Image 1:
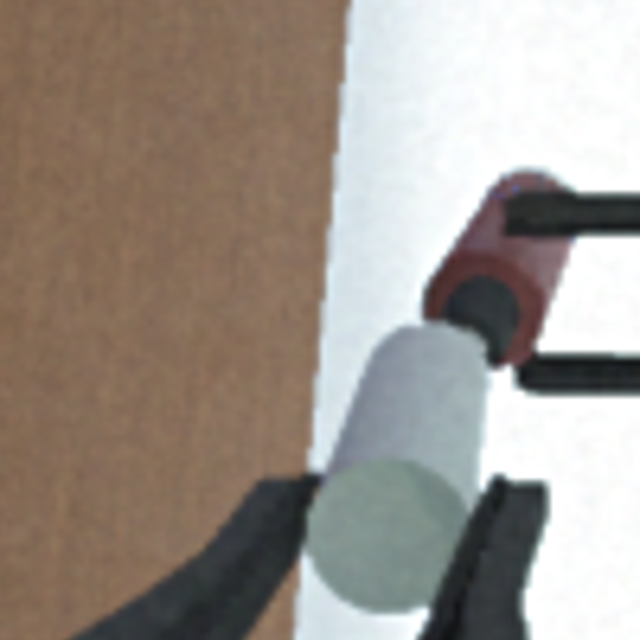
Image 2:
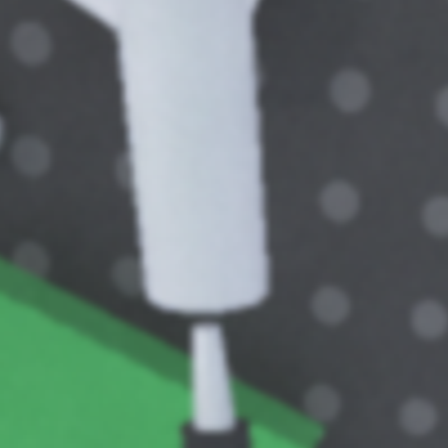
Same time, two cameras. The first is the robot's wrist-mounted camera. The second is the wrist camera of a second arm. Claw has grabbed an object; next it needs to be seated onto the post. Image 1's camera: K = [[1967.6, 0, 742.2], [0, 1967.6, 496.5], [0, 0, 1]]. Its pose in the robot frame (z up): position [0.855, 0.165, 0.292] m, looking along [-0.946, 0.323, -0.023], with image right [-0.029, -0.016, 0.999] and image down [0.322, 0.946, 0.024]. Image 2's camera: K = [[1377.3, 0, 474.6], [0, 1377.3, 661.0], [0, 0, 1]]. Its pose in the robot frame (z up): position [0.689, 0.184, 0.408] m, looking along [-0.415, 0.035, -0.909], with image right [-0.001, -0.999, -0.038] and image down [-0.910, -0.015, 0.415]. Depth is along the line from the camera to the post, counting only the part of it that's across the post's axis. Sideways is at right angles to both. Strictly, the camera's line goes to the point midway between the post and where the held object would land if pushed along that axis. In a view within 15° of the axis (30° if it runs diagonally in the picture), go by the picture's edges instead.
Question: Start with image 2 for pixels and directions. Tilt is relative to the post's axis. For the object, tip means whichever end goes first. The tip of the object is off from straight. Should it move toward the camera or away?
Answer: toward

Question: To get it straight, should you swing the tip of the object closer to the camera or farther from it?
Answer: closer

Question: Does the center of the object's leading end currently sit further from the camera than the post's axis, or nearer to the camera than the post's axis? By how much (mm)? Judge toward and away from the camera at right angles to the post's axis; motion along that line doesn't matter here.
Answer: further, 1.9 mm

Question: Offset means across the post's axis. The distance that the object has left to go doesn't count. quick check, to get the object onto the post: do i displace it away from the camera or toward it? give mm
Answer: toward the camera, 1.9 mm
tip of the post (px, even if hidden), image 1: x=451, y=375
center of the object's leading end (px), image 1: x=427, y=383
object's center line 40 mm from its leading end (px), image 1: x=398, y=503
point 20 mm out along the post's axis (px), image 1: x=422, y=432
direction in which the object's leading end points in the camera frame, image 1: [-0.09, -0.30, 0.95]
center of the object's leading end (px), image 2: x=208, y=294
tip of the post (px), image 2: x=206, y=326
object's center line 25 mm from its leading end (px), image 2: x=186, y=45
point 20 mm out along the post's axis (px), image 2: x=189, y=130
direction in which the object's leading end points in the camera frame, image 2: [-0.02, 0.85, 0.52]
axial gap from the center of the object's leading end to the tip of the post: 3.0 mm
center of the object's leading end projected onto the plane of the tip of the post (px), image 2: x=210, y=322
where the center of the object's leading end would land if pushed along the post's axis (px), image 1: x=431, y=375
